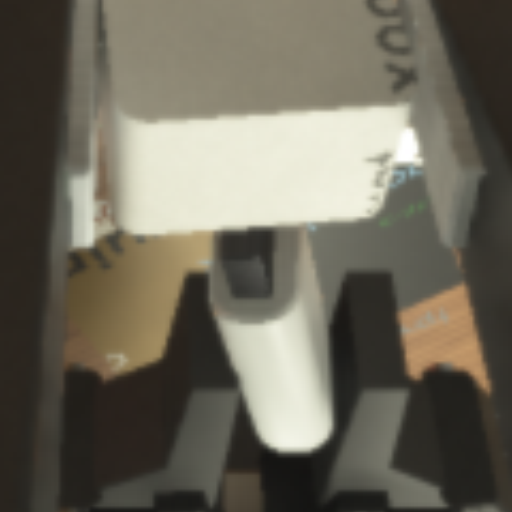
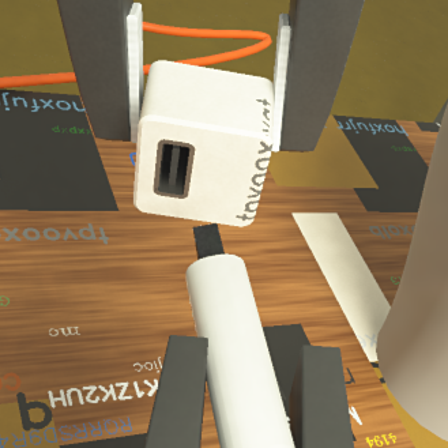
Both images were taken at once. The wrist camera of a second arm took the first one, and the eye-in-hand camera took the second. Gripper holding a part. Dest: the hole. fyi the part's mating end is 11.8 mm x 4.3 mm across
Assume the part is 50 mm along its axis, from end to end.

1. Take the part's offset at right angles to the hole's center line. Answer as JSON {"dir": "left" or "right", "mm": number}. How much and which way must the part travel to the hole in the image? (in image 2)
{"dir": "left", "mm": 8}
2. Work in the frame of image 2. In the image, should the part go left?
Yes
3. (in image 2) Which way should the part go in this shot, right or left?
It should go left.
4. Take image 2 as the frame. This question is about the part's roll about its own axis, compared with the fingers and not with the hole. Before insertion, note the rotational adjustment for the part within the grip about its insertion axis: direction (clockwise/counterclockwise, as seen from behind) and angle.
Clockwise, 7°
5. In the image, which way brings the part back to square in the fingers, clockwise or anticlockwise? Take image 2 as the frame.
clockwise
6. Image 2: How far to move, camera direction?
1 mm toward the camera.
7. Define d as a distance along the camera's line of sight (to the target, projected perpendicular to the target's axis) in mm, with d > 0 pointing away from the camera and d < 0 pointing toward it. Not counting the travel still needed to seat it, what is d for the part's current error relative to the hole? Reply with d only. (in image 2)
1
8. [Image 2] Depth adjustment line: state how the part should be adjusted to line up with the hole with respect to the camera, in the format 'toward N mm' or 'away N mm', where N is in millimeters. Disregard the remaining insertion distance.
toward 1 mm
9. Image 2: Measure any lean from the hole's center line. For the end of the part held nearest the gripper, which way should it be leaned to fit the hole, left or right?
left
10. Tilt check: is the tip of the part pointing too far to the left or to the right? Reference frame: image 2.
left
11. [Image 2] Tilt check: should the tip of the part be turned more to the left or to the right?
right
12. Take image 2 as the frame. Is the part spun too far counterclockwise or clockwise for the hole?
Counterclockwise
